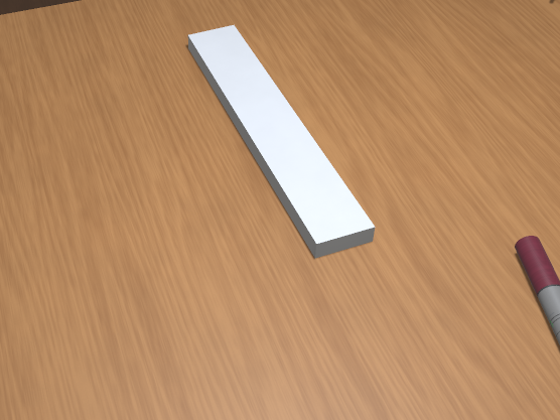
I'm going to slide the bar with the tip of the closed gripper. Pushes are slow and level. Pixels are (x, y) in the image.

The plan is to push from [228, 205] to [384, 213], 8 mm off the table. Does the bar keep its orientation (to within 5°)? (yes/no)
no
